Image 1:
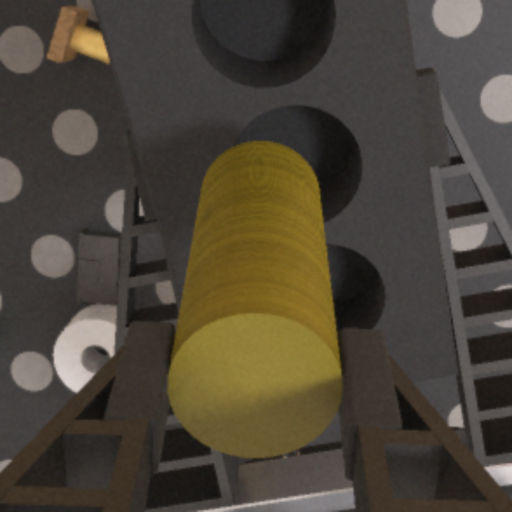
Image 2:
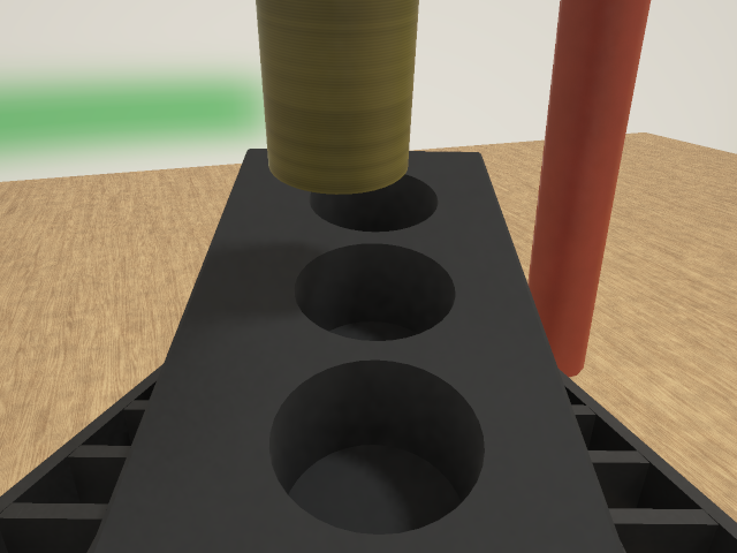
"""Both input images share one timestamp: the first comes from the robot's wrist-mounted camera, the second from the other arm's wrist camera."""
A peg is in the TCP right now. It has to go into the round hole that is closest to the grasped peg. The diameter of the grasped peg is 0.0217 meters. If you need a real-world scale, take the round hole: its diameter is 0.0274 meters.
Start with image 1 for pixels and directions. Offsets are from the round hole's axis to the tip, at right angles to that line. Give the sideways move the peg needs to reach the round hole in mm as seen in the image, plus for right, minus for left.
+6.8 mm
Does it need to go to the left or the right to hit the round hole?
right
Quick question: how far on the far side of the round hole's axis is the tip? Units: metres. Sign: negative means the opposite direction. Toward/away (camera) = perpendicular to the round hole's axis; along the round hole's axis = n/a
-0.0032
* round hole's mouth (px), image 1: (295, 169)
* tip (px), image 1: (260, 197)
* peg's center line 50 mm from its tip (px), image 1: (256, 346)
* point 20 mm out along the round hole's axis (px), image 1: (297, 210)
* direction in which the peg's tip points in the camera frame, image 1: [0.00, -0.44, 0.90]
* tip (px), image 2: (338, 162)
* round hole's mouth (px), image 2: (374, 287)
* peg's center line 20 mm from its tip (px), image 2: (338, 26)
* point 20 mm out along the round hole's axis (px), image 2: (377, 181)
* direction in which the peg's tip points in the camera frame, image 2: [-0.02, 0.81, 0.58]
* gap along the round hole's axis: 0.0209 m
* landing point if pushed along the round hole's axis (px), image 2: (340, 271)
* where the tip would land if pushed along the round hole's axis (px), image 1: (262, 154)
